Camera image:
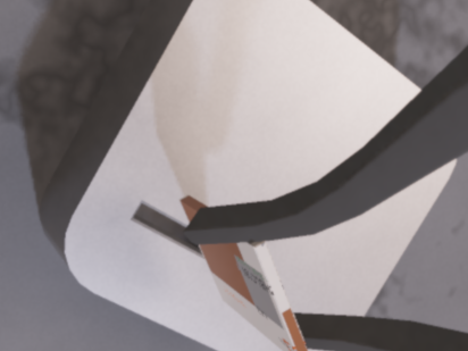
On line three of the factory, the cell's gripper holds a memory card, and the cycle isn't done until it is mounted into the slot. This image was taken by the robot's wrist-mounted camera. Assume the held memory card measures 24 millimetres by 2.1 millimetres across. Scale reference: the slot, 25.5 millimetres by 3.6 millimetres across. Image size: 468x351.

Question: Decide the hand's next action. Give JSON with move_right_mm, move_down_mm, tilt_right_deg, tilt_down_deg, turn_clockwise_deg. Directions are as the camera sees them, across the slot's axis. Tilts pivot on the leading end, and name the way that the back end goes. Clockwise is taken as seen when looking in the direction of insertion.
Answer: {"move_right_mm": -0.1, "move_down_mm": 0.4, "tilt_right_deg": 0, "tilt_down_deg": 0, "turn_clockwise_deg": -34}
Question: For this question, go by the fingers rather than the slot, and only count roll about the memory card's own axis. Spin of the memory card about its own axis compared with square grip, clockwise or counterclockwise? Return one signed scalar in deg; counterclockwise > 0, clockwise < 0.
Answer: -14
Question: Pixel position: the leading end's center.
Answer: [205, 248]
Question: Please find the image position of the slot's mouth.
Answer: [187, 237]
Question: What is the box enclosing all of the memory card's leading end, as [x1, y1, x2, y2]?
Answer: [178, 194, 230, 299]
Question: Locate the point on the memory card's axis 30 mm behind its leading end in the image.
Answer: [278, 302]
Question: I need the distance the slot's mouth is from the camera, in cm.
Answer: 15.4 cm
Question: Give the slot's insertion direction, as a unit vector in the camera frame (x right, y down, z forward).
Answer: [-0.34, -0.30, 0.89]
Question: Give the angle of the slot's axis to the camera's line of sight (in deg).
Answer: 27°
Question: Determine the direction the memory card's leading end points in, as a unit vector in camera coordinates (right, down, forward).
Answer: [-0.34, -0.30, 0.89]
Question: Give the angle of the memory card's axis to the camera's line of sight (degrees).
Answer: 29°
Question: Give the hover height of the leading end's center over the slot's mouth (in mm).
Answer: 9.6 mm
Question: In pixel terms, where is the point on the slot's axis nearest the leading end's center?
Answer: [205, 250]
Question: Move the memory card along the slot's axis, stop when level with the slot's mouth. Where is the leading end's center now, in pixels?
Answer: [187, 235]
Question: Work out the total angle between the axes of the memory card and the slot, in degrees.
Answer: 0°
